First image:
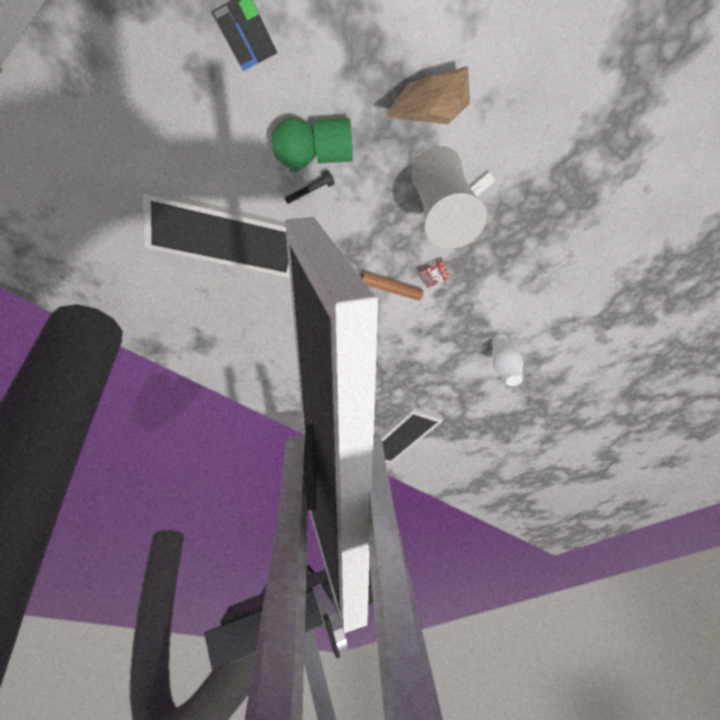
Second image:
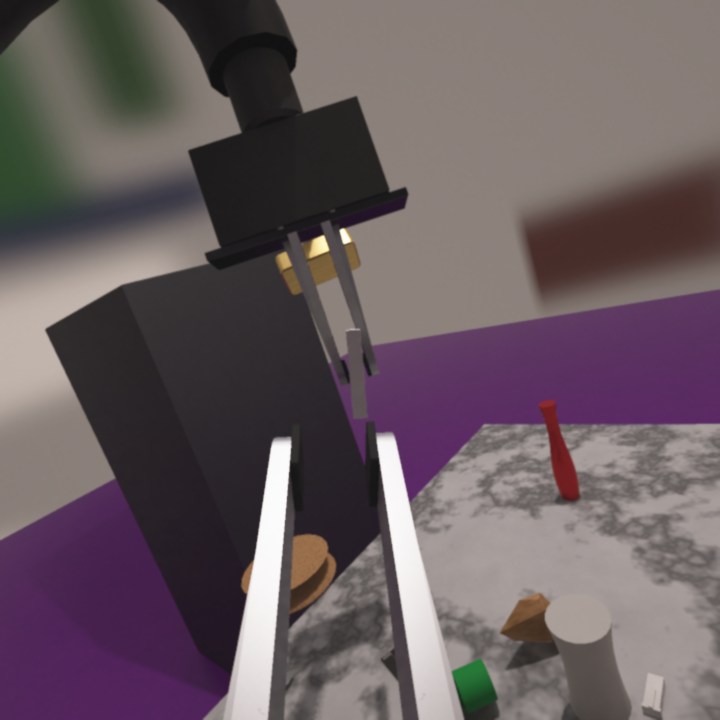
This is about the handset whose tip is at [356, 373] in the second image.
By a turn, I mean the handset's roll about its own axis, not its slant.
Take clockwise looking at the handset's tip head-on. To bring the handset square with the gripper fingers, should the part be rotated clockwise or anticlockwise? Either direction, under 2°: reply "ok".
anticlockwise
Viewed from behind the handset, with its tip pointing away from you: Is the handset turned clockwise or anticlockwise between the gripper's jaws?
anticlockwise
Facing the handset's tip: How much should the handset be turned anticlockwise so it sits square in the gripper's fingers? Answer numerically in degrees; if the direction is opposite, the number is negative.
14
